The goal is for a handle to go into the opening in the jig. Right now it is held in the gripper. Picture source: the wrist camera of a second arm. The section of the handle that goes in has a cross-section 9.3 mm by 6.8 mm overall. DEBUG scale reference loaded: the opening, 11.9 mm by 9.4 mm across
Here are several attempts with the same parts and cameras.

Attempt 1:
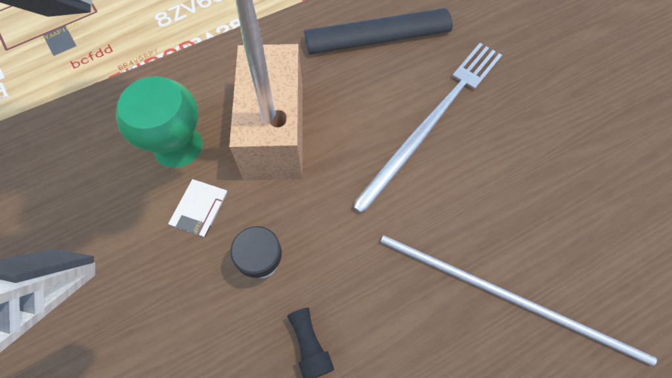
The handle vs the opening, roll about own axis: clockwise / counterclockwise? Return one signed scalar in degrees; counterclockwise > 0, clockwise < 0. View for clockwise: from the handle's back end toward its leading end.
-25

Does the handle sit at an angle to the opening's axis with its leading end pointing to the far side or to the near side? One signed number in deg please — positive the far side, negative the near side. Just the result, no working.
2
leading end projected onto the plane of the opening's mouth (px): (269, 119)

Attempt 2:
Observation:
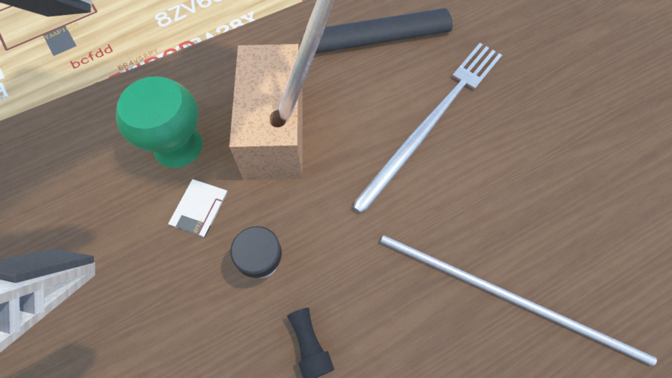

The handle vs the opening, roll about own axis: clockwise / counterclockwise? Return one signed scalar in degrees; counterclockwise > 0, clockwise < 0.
10

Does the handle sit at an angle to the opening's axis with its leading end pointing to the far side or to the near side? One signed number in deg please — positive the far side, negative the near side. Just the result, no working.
-4
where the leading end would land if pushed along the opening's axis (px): (284, 118)

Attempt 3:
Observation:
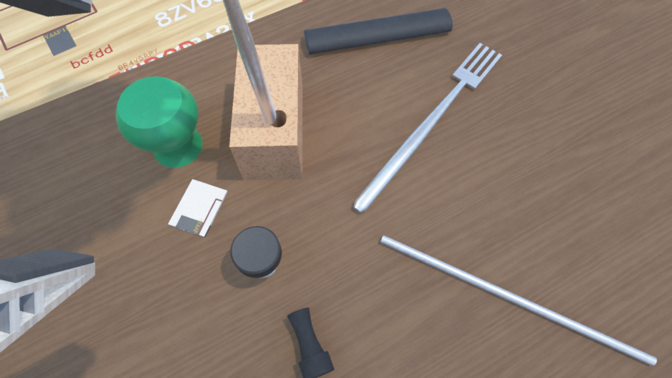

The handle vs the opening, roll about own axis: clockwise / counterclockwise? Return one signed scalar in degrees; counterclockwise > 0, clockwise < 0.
0

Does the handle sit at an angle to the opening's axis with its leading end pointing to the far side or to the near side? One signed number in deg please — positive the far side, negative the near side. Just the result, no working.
1
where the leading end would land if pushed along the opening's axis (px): (271, 120)

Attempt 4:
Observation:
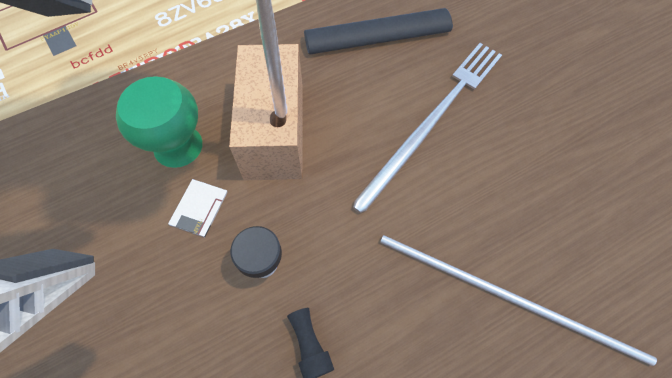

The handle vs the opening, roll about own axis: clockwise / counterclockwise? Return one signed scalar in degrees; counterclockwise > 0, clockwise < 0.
2

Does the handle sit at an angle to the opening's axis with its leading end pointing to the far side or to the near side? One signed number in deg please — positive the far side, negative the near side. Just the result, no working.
0
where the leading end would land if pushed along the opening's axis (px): (282, 118)

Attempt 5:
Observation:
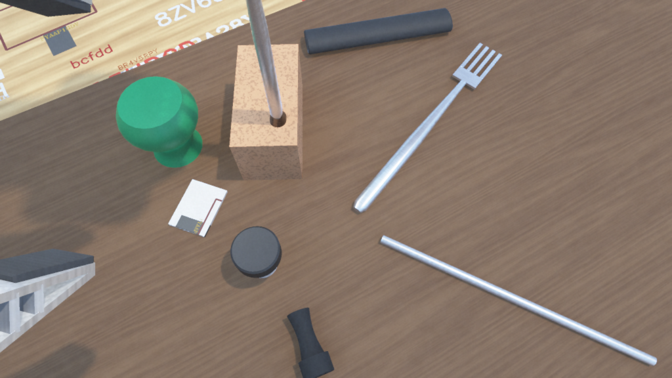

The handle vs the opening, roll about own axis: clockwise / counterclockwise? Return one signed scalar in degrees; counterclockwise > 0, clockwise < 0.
0

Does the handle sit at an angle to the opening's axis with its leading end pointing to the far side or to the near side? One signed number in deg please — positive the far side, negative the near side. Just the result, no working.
0
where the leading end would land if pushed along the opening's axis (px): (278, 118)

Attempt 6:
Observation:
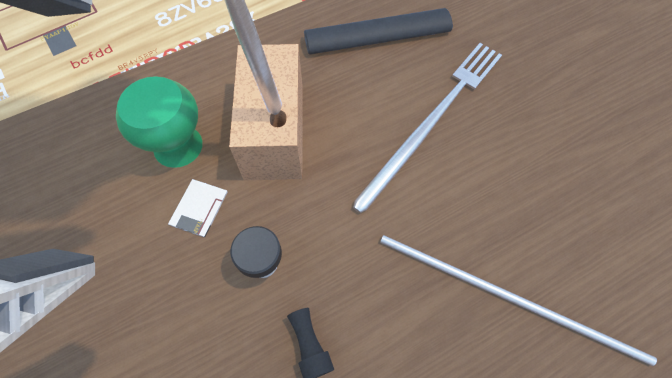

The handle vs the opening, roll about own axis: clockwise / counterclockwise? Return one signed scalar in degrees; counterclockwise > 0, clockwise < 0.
-39

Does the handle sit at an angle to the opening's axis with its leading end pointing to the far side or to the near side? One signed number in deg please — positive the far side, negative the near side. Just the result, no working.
0
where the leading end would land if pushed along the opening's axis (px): (277, 115)

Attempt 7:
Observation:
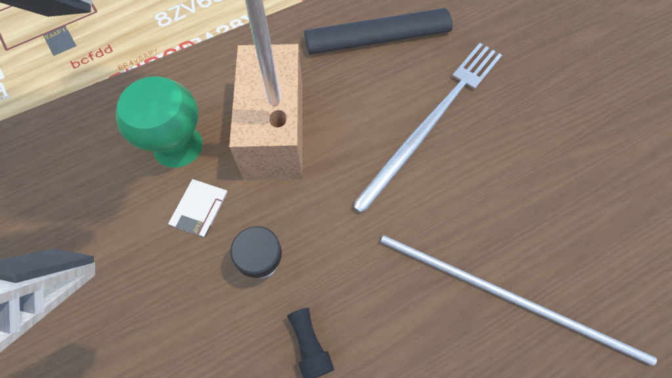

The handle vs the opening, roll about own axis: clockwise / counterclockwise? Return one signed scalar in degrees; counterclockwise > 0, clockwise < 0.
0

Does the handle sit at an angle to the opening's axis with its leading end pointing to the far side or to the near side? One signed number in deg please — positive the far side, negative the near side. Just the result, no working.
0
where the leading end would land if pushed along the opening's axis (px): (278, 118)

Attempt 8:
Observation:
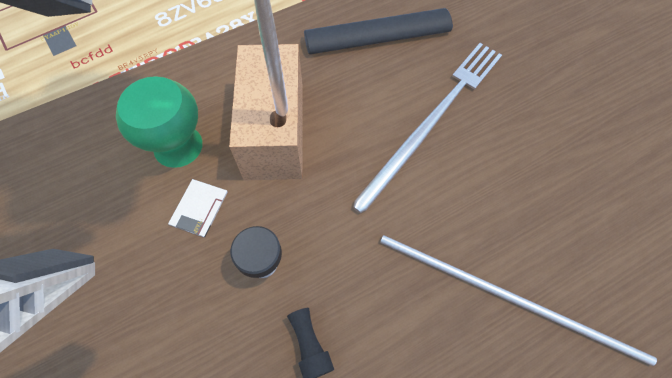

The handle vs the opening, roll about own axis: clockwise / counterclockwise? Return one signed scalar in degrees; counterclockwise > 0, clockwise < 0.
0

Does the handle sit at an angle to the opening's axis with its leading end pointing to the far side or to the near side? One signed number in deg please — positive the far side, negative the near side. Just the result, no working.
0
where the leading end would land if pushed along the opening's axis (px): (283, 118)
